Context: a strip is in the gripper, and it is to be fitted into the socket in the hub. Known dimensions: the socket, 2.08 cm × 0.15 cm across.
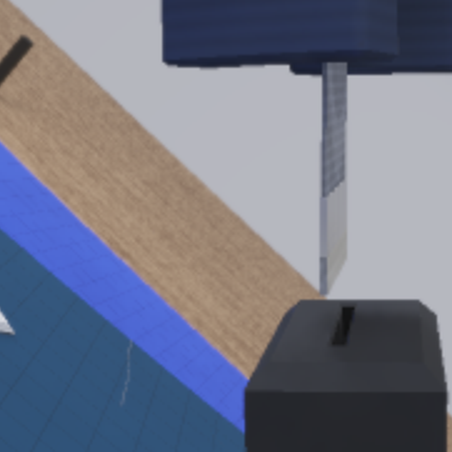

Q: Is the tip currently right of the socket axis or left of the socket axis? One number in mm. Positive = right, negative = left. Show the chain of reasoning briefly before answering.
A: Tip at x=334, y=276, socket at x=343, y=322
Gap along the axis ≈ 5.7 mm
Pushed straight in, it lands at x=334, y=325
Its miss has a component of 9.0 px left
Scale that way ≈ 8.82 px/mm
Offset = 9.0 / 8.82 = 1.0 mm
Final answer: -1.0

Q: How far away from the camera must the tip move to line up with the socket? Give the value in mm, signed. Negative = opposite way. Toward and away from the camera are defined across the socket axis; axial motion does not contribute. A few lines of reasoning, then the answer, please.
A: Tip at x=334, y=276, socket at x=343, y=322
Gap along the axis ≈ 5.7 mm
Pushed straight in, it lands at x=334, y=325
Its miss has a component of 2.8 px closer to the camera
Scale that way ≈ 1.96 px/mm
Offset = 2.8 / 1.96 = 1.4 mm
Final answer: +1.4

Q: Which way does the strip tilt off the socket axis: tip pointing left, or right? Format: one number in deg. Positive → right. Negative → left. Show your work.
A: Tip at x=334, y=276
20 mm back along its center line: x=335, y=95
If it were straight, that would be at x=333, y=95
The difference has a component of 2.1 px right
At about 9.22 px/mm, that's 2.1 / 9.22 = 0.2 mm
Its back end leans asin(0.2 / 20) = 1° that way, so its tip points left
Final answer: -1

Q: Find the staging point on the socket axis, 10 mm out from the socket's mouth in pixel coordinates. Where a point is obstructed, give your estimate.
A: x=343, y=235

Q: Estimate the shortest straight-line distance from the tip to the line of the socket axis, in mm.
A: 1.8
